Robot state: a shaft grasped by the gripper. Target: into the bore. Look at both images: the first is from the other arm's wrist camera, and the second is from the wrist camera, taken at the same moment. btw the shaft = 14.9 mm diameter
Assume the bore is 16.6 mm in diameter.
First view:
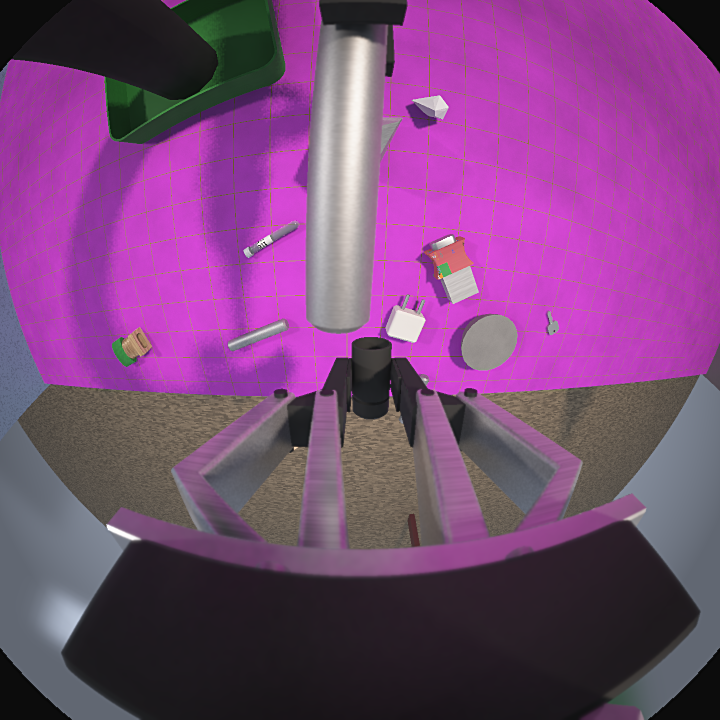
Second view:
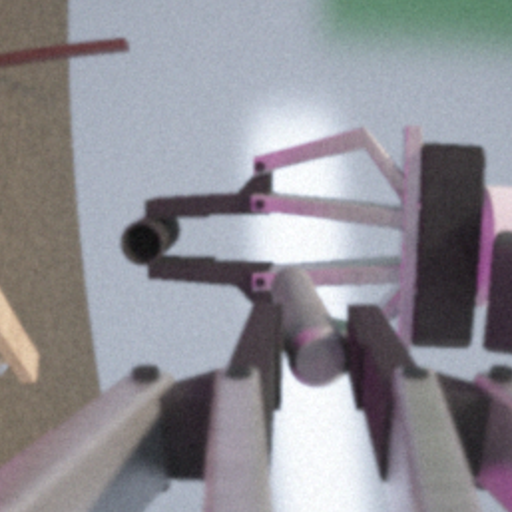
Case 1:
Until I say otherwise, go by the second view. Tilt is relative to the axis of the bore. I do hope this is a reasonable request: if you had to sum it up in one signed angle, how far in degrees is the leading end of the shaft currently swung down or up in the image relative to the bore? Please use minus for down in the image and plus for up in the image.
-3.0°
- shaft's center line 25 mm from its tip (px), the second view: (297,302)
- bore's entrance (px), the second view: (141,243)
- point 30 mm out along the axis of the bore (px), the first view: (372,279)
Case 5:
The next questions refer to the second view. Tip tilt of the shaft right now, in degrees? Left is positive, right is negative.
+4.8°
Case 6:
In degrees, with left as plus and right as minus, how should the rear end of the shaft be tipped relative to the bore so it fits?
+4.8°
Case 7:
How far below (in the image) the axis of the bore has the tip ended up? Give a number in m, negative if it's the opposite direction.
0.0112
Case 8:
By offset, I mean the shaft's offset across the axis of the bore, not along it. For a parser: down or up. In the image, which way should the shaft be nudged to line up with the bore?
up
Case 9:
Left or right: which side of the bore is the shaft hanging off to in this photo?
right
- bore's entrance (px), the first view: (371,343)
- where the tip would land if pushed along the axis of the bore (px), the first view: (340,420)
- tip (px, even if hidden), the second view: (291,286)
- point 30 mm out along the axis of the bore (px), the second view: (120,258)
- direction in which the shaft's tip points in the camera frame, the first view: [-0.05, 0.88, 0.47]
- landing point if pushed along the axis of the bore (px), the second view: (291,269)
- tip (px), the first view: (337,324)
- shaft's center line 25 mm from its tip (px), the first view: (341,216)
